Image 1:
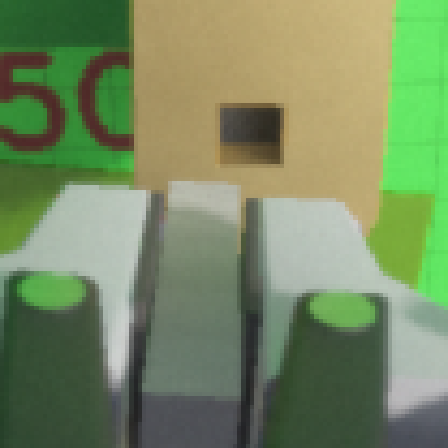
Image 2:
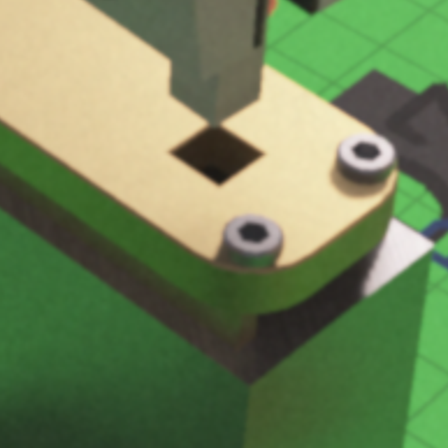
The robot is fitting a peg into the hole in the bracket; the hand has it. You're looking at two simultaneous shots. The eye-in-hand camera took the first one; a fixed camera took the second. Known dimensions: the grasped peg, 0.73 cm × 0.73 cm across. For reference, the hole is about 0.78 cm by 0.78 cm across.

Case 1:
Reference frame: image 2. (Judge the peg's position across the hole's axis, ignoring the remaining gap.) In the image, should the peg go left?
No
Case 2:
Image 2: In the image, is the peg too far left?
Yes
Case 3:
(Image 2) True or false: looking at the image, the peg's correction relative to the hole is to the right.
True
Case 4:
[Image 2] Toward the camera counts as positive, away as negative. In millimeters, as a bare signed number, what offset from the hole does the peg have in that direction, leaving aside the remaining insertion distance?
6.1
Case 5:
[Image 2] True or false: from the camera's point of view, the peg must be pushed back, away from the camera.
True
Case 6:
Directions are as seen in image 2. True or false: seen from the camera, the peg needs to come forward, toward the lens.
False
